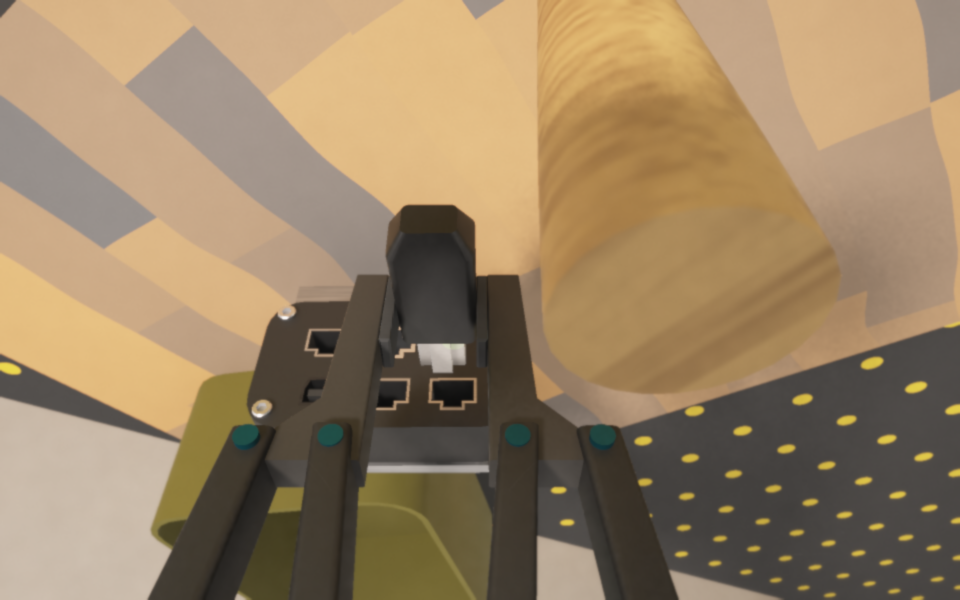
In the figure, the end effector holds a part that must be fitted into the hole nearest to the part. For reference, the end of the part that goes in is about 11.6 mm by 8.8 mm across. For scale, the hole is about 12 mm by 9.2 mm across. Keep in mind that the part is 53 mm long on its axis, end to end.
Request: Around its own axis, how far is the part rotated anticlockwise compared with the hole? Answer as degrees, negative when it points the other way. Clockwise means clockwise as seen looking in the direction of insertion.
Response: 0
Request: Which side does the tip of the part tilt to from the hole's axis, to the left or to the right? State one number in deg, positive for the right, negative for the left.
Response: 1
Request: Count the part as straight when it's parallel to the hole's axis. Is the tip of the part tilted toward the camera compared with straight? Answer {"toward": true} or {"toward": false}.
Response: {"toward": false}
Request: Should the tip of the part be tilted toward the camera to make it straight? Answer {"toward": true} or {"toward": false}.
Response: {"toward": true}
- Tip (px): (443, 354)
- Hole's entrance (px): (452, 390)
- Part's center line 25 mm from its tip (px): (437, 300)
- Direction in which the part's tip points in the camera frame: [0.01, 0.58, 0.82]
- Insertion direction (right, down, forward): [0.00, 0.66, 0.75]
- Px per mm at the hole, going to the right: 3.5
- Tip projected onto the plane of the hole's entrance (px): (446, 389)
